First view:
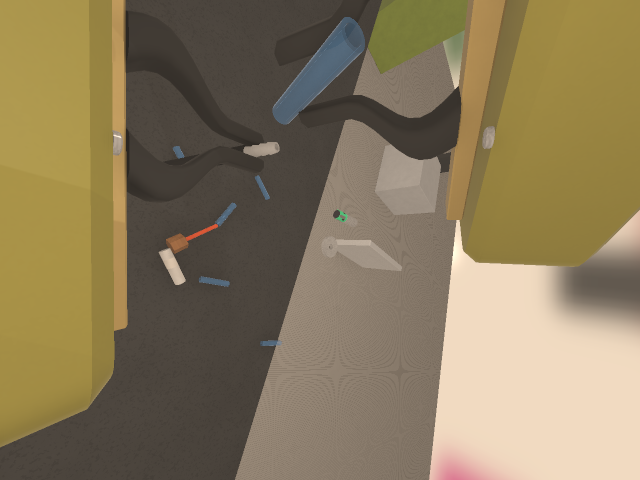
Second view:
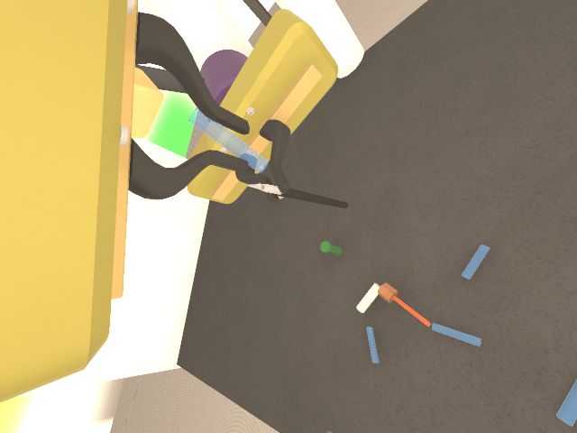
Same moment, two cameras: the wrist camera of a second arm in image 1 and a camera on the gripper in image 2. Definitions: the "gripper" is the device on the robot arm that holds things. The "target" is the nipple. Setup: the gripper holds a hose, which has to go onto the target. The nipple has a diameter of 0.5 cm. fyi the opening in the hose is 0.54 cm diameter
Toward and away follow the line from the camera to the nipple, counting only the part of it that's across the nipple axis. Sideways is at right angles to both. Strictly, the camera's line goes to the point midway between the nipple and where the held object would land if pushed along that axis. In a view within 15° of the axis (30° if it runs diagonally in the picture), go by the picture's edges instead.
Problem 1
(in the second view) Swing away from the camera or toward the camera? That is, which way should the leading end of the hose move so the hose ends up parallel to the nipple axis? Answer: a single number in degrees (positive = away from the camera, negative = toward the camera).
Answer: 24
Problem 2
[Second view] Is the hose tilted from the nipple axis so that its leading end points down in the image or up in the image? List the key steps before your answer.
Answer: Leading end at (263, 167)
30 mm back along its center line: (212, 128)
If it were straight, that would be at (213, 150)
The difference has a component of 23.6 px up in the image
At about 2.34 px/mm, that's 23.6 / 2.34 = 10.1 mm
Its tail end leans asin(10.1 / 30) = 20° that way, so its leading end points down in the image
Final answer: Down
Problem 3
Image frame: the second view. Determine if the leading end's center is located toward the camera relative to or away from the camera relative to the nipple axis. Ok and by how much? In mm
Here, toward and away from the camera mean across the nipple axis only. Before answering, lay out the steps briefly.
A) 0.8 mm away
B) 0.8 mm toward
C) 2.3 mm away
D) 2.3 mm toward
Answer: The second view: leading end at (263, 167), nipple at (262, 187)
The first view: leading end at (281, 114), nipple at (276, 147)
Let g be the gap along the axis, d the offset away from the second view's camera, and s the offset downward in the second view
s ≈ -10.7 mm
In the second view it looks 1.7 mm out along the axis: 0.71 g + 0.7 d + 0.04 s = 1.7
In the first view it looks 4.6 mm out along the axis: 0.84 g - 0.53 d + 0.1 s = 4.6
Solving: g = 5.3 mm, d = -2.3 mm
Final answer: D
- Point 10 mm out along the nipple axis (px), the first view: (298, 143)
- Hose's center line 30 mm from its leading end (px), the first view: (329, 61)
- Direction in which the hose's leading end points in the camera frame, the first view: [-0.57, 0.03, 0.82]
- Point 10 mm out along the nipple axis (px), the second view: (249, 184)
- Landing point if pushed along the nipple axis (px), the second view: (270, 169)
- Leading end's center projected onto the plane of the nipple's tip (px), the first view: (270, 117)
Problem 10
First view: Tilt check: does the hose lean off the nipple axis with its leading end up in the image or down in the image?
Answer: Down
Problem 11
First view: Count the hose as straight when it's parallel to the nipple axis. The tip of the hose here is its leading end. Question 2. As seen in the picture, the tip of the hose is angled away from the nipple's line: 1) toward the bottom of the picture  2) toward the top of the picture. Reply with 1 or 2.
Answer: 1
